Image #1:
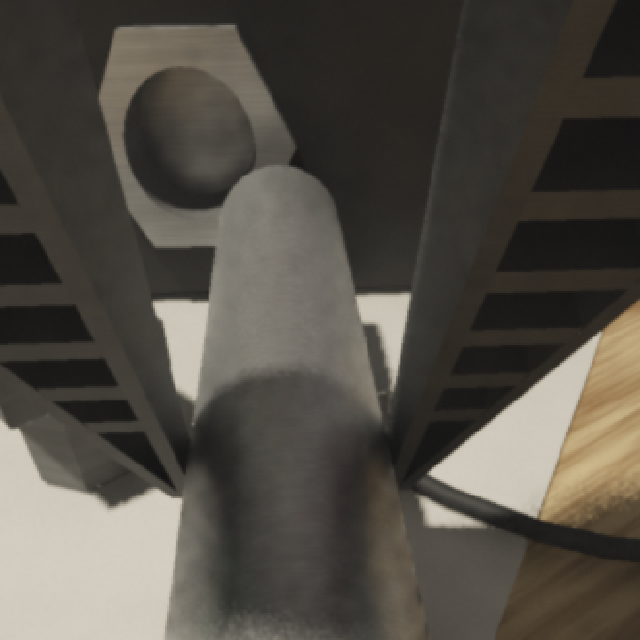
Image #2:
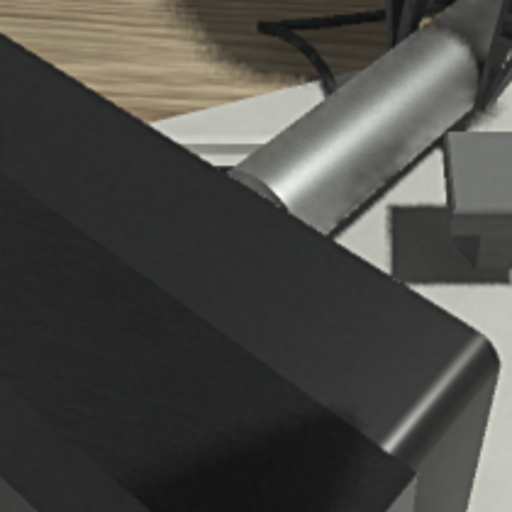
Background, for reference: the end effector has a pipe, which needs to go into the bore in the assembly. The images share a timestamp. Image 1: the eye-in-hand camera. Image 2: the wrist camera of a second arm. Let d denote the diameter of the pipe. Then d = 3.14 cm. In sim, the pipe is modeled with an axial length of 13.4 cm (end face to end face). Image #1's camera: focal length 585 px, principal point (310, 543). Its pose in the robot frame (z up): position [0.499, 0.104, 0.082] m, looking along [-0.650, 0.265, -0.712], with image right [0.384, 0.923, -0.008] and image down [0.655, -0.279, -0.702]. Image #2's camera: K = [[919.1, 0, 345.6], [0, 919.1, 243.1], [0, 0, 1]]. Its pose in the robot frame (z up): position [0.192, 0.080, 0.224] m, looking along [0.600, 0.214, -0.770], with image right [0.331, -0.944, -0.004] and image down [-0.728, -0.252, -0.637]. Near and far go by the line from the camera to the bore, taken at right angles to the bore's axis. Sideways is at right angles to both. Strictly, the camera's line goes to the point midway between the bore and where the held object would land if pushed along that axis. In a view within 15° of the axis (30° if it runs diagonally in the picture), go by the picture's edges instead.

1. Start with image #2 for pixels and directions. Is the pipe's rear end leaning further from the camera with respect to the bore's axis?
Yes
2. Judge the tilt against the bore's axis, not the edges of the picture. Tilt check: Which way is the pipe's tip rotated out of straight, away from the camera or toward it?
The tip is rotated 2.8° toward the camera.
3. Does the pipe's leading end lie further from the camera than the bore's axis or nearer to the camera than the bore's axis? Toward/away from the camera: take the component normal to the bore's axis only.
Further
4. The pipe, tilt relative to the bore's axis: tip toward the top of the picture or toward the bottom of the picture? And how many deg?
Up, 1.7°
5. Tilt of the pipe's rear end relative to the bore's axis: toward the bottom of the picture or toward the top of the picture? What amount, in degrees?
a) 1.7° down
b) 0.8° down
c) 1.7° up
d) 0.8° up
a
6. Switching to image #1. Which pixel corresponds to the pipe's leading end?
(280, 234)
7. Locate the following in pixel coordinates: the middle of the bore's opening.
(190, 149)
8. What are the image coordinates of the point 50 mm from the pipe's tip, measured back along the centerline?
(284, 332)
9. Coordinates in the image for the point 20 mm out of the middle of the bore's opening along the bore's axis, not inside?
(183, 168)
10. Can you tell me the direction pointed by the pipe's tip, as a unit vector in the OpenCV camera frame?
[-0.05, -0.75, 0.66]
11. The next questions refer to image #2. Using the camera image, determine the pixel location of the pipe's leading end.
(259, 218)
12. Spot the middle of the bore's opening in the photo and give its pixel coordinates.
(256, 285)
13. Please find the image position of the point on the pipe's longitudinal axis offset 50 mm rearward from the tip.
(369, 129)
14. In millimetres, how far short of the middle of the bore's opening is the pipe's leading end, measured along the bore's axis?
25 mm
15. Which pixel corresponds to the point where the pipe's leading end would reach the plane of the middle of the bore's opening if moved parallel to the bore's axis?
(196, 273)
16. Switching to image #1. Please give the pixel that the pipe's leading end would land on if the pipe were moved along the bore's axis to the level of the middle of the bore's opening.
(278, 204)
